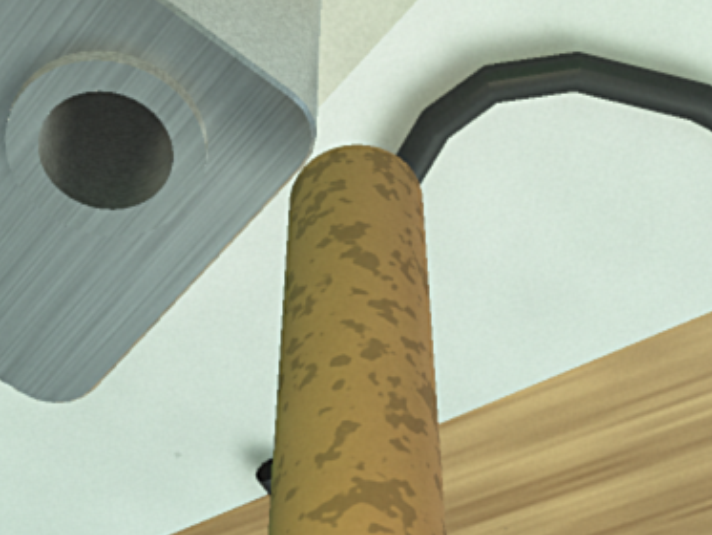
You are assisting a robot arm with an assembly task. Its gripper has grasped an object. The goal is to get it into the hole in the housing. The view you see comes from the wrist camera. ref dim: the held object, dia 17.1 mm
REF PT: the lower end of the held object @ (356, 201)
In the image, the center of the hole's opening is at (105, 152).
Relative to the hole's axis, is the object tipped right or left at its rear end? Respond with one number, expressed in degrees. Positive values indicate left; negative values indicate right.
0
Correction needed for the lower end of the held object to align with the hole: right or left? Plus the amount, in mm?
left, 33.0 mm
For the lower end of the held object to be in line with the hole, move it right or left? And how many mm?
left, 33.0 mm
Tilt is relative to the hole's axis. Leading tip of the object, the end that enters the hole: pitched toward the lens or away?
Away
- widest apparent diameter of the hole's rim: 137 px
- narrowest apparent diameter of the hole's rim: 116 px
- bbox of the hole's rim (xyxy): [38, 91, 173, 209]
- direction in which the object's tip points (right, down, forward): [0.04, -0.62, 0.78]
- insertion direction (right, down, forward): [0.04, -0.67, 0.74]
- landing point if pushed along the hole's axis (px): (356, 167)
